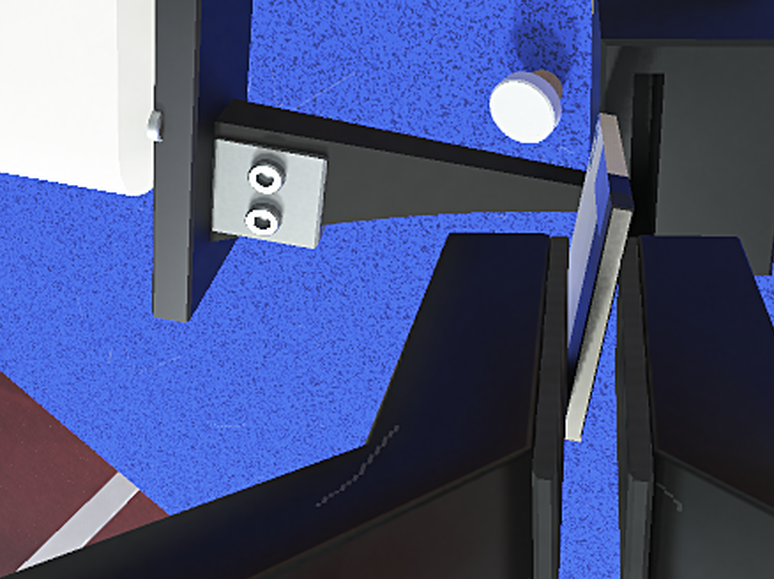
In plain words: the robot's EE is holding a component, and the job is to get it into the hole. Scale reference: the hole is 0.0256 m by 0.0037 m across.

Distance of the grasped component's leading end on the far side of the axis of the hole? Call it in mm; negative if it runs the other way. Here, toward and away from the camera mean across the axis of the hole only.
3

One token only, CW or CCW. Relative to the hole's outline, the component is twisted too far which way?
CW

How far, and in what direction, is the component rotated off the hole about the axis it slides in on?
11 degrees clockwise

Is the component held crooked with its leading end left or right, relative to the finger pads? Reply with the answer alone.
left

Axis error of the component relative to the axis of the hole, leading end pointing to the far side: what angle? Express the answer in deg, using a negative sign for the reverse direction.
12

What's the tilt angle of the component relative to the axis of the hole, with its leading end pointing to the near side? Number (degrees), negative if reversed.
-12

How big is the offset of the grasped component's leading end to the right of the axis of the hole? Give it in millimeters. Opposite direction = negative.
-8

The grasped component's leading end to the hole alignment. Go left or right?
right

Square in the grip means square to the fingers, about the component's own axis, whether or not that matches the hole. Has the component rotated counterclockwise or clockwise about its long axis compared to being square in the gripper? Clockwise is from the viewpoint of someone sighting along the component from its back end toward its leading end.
clockwise

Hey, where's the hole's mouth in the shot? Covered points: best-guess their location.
(644, 165)

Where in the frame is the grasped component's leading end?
(587, 204)

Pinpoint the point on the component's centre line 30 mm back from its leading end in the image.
(594, 318)

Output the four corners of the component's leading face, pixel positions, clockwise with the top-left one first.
(599, 112), (616, 115), (577, 292), (561, 289)

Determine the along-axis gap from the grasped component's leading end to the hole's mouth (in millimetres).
3 mm

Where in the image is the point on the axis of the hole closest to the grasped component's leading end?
(646, 179)

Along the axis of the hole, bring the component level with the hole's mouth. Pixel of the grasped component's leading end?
(587, 190)

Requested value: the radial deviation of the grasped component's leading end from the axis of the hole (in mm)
8 mm
